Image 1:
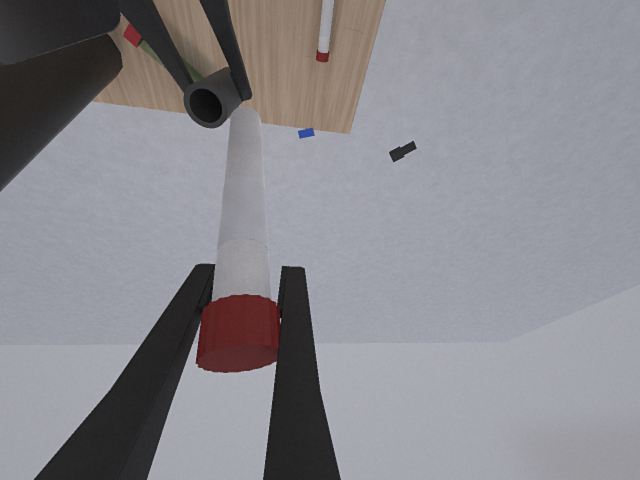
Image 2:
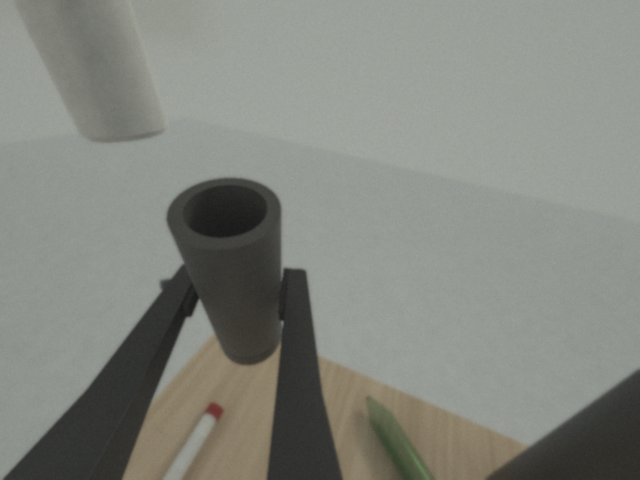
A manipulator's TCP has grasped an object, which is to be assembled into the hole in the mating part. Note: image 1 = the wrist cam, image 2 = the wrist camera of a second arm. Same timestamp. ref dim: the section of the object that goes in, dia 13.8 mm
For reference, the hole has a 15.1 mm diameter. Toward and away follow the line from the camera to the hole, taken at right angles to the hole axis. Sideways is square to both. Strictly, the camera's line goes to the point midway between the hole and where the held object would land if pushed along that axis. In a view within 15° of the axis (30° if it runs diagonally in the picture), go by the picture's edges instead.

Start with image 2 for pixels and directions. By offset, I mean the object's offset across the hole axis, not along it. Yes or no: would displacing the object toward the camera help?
Yes
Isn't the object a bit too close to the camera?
No
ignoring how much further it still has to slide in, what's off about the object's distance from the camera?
it's too far
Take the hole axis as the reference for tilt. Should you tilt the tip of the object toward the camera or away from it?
away
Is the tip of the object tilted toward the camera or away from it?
toward
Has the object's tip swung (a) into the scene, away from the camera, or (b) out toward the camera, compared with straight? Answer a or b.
b
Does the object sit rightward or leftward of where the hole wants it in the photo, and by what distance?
Leftward, 11.9 mm
